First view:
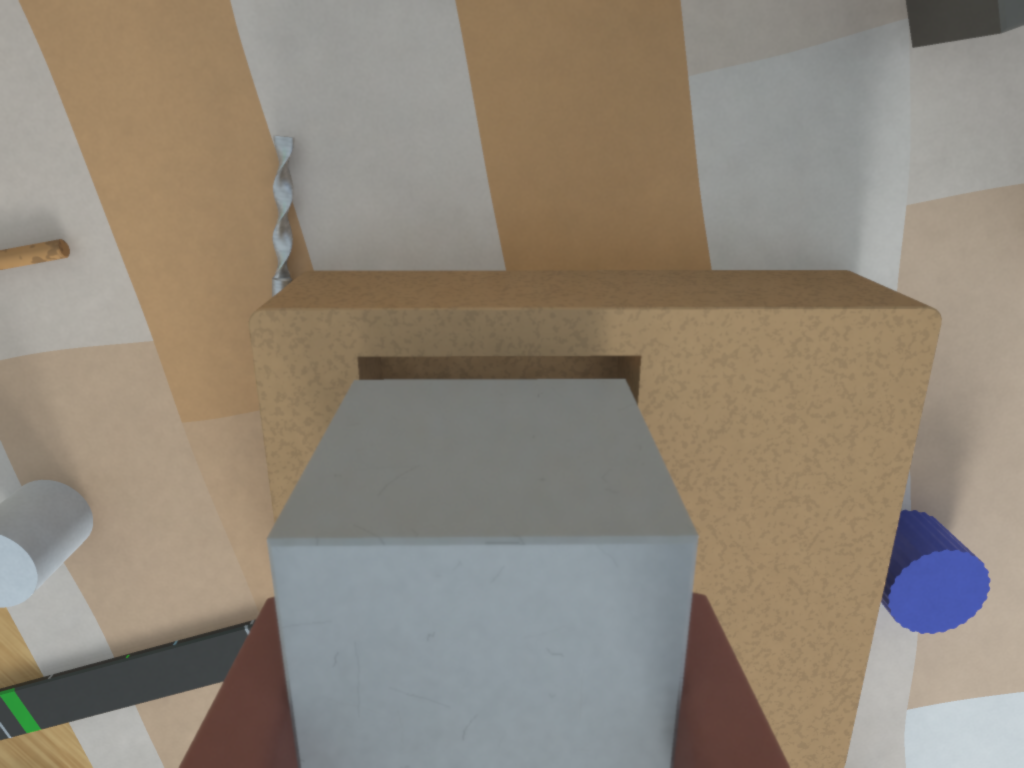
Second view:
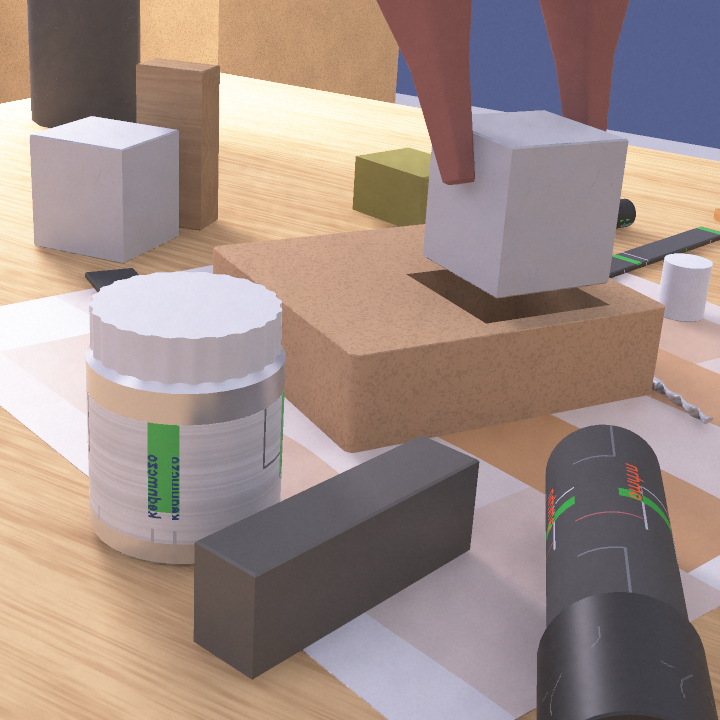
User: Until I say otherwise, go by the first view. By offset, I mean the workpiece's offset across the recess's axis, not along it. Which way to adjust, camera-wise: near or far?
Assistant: Far.

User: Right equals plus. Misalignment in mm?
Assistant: -1.7 mm

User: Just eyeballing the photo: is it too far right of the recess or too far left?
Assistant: It's too far left.
